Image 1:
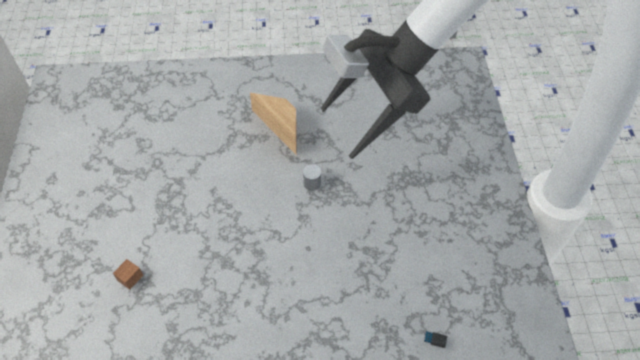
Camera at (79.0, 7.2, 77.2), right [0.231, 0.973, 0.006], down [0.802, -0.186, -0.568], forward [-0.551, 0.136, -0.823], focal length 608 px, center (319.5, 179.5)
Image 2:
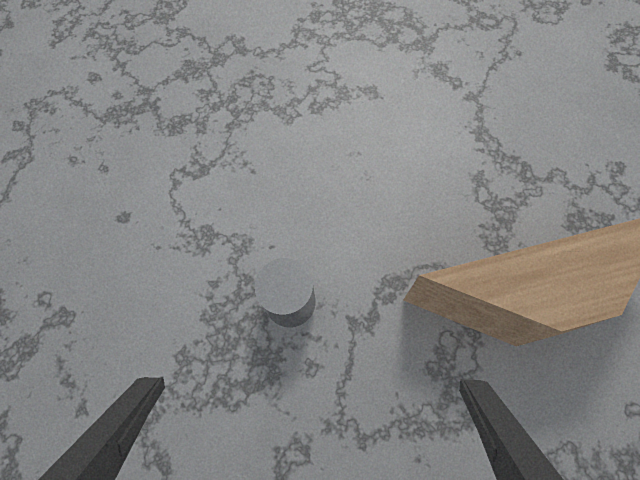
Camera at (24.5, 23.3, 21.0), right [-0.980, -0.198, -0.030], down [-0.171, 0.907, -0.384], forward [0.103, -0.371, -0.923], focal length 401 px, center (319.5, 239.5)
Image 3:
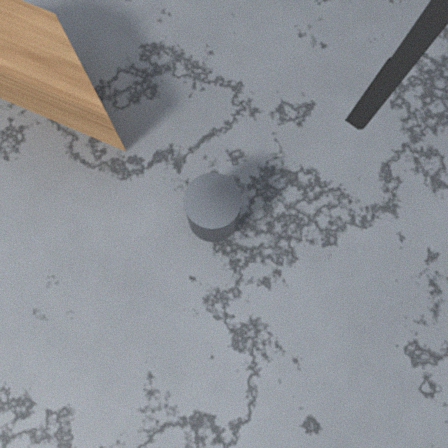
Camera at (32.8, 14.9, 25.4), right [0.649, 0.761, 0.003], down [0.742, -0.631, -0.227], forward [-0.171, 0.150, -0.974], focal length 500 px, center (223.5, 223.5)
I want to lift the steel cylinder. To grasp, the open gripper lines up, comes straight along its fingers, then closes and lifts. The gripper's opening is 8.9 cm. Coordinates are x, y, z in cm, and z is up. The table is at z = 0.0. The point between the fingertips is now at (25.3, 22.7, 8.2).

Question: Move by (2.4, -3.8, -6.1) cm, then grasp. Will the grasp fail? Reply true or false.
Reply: false
